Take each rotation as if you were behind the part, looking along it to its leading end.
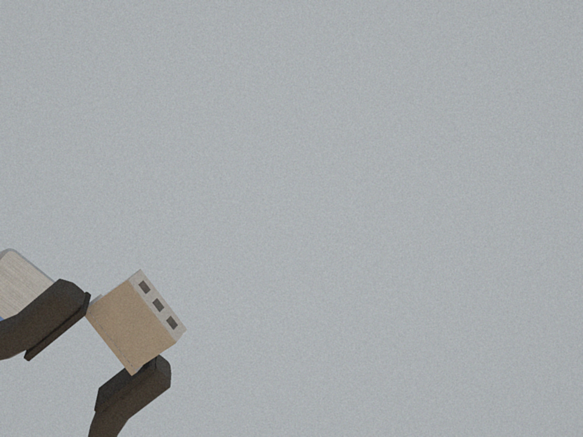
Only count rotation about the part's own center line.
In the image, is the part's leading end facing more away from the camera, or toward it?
Toward
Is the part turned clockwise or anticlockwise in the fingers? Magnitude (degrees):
19° anticlockwise
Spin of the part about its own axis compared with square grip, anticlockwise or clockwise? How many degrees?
19° anticlockwise
